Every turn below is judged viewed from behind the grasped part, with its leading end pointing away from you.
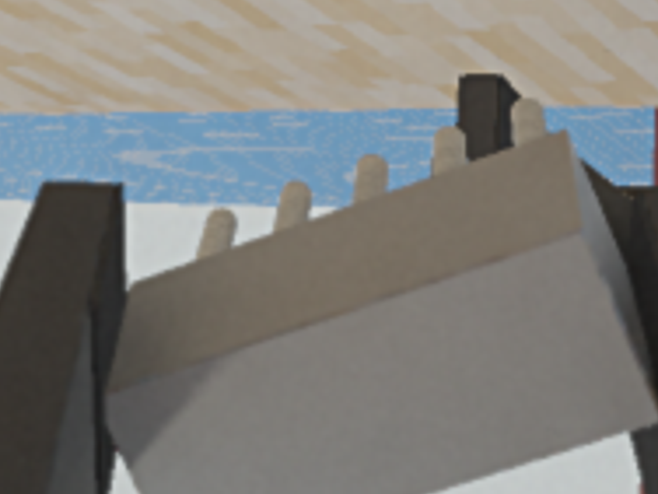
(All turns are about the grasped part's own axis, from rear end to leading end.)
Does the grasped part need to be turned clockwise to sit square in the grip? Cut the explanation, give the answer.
Yes
